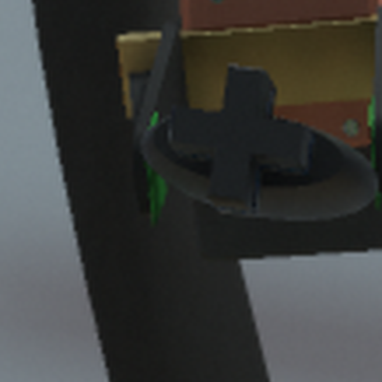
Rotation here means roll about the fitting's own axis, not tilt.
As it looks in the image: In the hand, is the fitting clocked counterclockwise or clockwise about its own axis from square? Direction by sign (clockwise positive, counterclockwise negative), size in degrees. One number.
13
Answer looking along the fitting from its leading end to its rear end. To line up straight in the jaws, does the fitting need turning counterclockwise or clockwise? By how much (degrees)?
counterclockwise, 13 degrees
